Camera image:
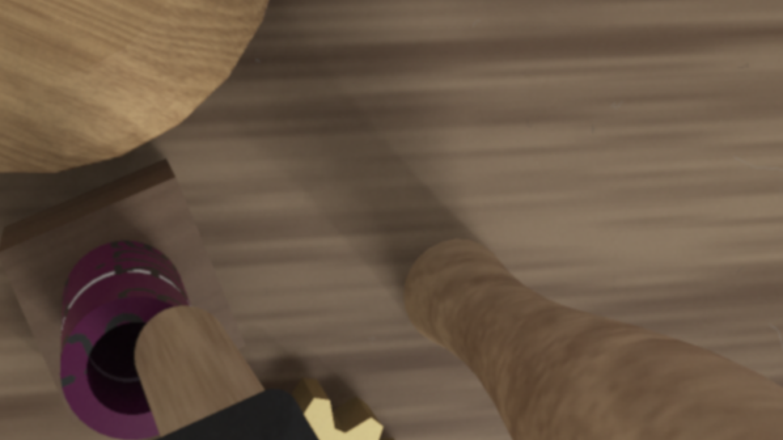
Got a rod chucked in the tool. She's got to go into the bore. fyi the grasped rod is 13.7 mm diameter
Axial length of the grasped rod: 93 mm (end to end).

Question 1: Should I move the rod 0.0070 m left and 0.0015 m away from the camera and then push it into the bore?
No. Tilt the rod's back end 4° left, pivoting on its leading end. Then make that move, and guide it straight in.
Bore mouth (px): (134, 368)
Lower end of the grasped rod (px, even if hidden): (180, 348)
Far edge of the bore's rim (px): (144, 413)
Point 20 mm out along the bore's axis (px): (144, 430)
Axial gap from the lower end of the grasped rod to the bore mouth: 0.0005 m
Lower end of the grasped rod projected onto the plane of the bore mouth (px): (179, 346)
